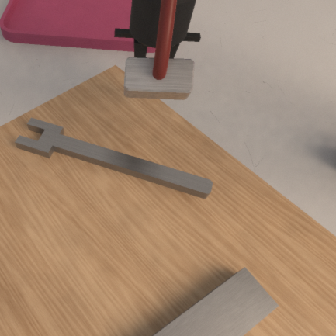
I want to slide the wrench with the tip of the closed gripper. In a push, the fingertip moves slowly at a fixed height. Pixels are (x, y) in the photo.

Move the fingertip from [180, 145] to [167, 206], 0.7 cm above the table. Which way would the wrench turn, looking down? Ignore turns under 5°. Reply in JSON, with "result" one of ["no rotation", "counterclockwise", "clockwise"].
{"result": "clockwise"}
